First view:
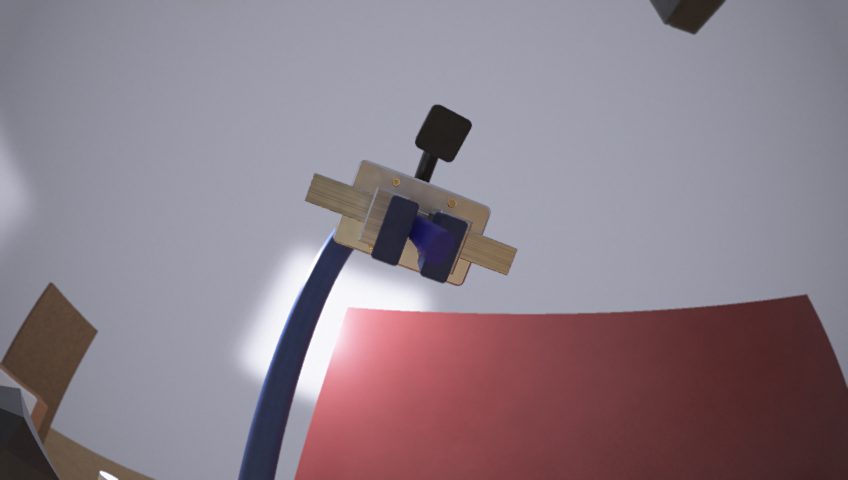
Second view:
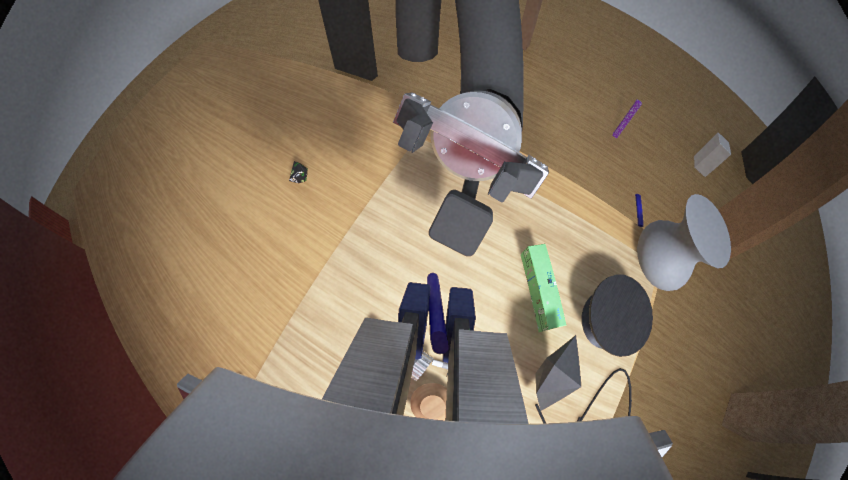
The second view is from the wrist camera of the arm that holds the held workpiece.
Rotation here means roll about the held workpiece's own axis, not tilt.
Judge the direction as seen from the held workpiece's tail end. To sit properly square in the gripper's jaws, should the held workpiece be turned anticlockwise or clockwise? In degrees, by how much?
15° clockwise
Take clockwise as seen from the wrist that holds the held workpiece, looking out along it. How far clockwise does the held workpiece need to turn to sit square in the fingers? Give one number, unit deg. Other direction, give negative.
15
